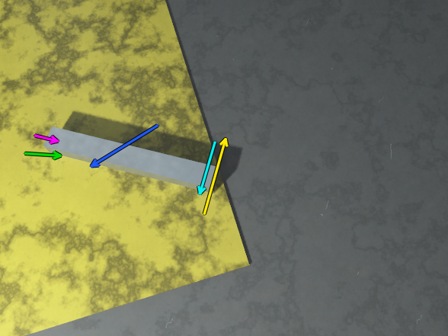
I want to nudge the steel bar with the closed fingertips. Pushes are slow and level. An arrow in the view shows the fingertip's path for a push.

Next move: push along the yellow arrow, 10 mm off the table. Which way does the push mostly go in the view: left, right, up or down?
up

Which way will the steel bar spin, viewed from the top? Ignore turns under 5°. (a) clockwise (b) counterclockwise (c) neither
b
